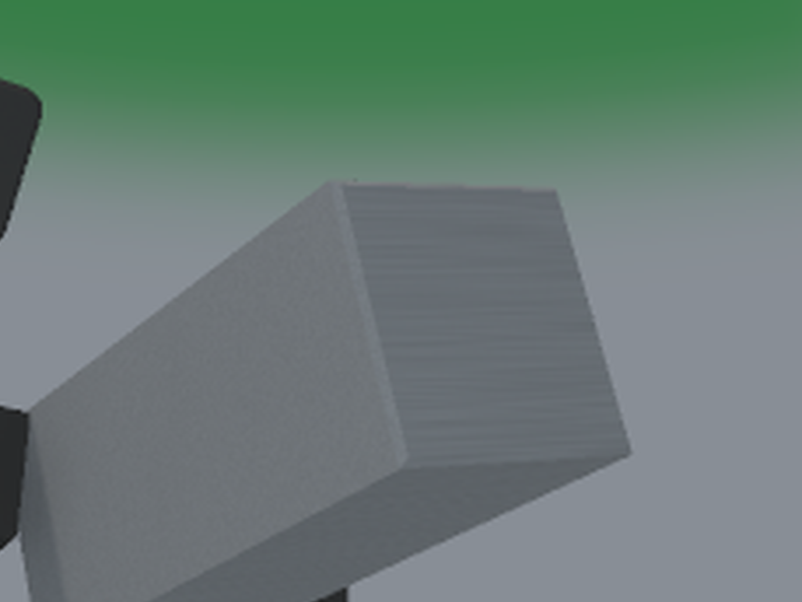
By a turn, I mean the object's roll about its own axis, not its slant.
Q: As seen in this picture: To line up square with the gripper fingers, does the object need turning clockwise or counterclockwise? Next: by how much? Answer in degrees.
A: 17° clockwise

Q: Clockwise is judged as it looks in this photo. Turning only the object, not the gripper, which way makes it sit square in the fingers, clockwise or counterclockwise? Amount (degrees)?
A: 17° clockwise

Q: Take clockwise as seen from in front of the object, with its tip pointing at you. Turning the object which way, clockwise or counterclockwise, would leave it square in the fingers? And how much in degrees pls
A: 17° clockwise

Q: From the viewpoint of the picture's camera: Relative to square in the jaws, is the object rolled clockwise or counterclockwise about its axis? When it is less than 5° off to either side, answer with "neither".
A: counterclockwise
